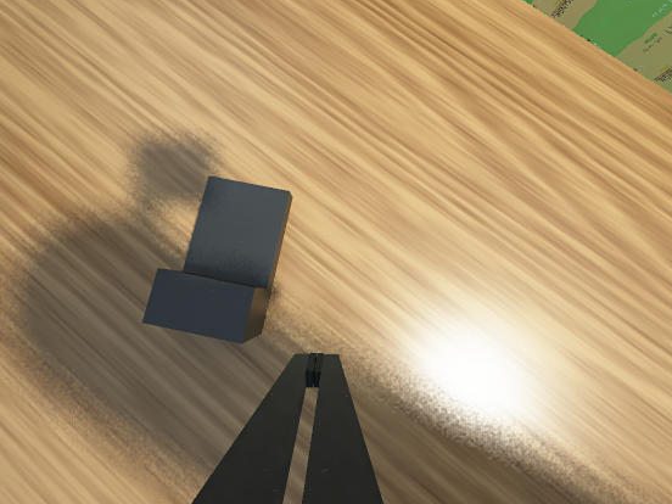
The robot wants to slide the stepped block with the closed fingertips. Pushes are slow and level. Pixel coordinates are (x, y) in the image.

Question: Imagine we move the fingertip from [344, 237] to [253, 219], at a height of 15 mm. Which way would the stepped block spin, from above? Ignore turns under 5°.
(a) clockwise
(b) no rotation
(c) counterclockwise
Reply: c
